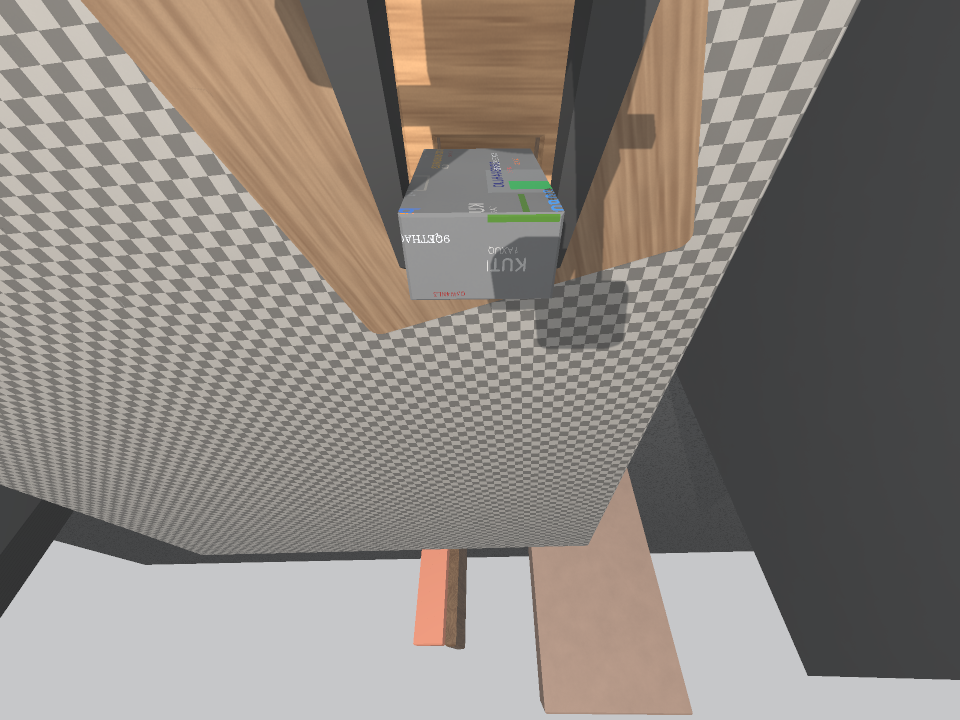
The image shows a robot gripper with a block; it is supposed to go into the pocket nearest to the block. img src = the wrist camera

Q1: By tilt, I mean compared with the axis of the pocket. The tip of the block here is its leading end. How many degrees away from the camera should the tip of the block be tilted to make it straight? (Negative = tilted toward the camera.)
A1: -9°

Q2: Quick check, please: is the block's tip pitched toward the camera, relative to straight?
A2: No

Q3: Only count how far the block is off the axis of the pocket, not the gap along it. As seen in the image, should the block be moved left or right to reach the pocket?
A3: Right

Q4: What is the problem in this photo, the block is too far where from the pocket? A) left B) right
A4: A

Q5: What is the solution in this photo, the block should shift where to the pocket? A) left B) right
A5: B
